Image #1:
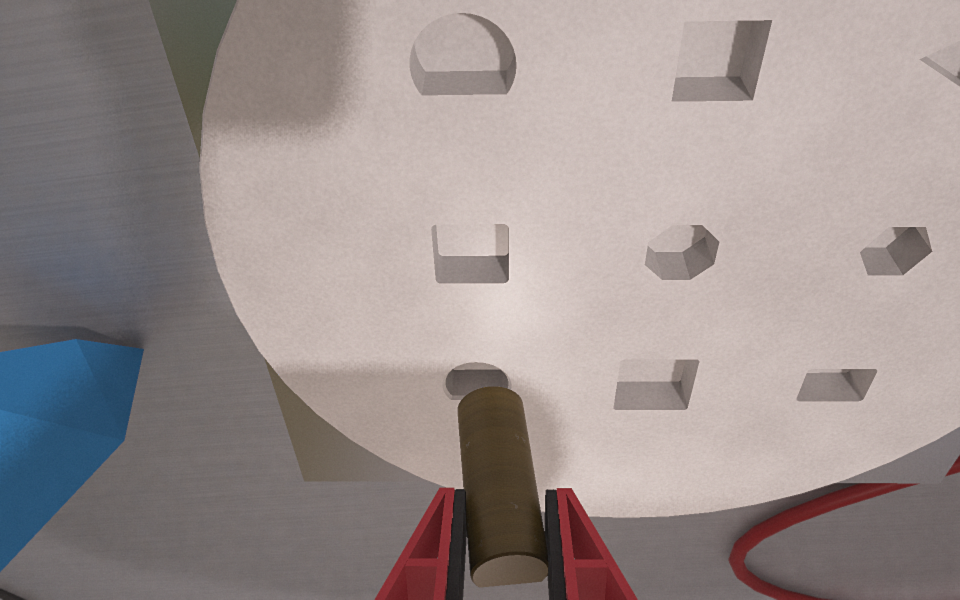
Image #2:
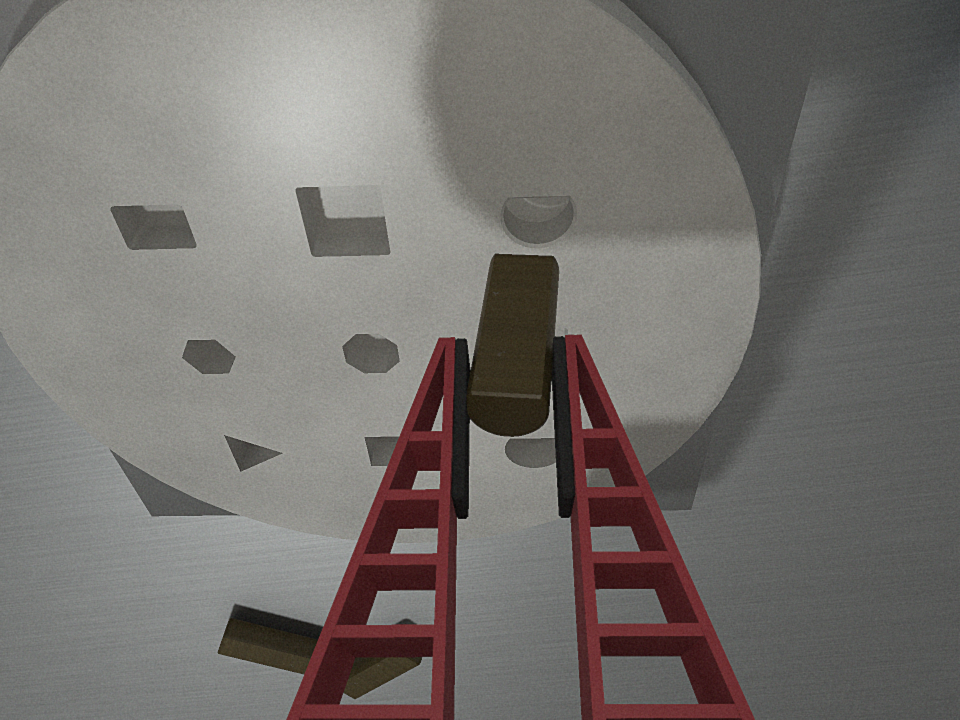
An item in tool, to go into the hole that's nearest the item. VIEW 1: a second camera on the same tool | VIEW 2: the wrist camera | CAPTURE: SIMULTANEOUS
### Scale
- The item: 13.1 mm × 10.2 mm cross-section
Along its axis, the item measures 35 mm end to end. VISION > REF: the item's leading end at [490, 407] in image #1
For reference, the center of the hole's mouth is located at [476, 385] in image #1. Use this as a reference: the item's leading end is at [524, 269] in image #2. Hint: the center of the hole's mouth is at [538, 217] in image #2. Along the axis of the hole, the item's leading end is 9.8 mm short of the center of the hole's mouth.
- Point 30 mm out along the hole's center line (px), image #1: [472, 511]
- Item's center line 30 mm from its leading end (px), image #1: [507, 545]
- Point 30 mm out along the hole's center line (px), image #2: [546, 321]
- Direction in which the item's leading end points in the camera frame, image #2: [0.12, -0.70, 0.70]
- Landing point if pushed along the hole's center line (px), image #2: [522, 238]
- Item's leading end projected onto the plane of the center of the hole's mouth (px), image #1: [490, 370]
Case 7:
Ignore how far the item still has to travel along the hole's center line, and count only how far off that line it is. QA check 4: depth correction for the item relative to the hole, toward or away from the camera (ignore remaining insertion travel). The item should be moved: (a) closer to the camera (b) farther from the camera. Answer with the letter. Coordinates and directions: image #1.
b
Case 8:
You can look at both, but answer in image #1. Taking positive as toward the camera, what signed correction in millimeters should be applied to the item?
-5.0 mm
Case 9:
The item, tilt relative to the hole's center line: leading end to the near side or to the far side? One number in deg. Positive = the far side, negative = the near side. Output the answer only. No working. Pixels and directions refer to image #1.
0
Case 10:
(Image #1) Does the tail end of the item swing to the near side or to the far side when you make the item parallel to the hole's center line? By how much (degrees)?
0 degrees
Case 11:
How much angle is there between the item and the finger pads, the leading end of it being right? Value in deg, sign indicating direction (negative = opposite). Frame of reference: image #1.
-6
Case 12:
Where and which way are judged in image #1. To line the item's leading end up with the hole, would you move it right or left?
Left
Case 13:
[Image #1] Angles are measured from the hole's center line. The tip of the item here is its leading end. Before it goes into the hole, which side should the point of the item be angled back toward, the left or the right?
It should be angled back toward the right.
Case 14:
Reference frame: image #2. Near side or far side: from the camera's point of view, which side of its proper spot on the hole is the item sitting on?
Far side
